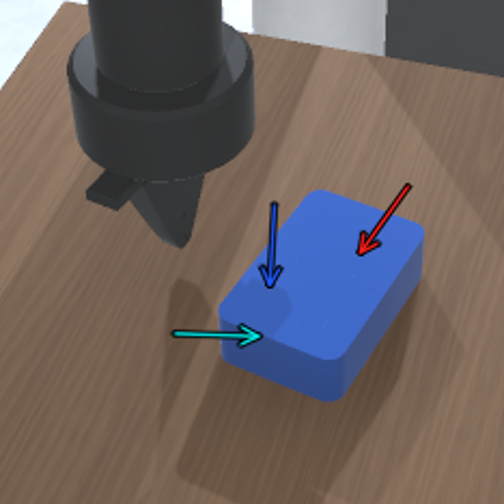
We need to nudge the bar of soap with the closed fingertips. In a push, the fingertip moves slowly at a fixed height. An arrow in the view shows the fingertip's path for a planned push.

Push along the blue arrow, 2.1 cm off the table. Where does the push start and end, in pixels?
From (274, 204) to (269, 285)

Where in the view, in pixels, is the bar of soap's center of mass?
(324, 291)

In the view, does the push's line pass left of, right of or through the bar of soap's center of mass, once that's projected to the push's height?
Left of it

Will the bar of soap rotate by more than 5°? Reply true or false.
true
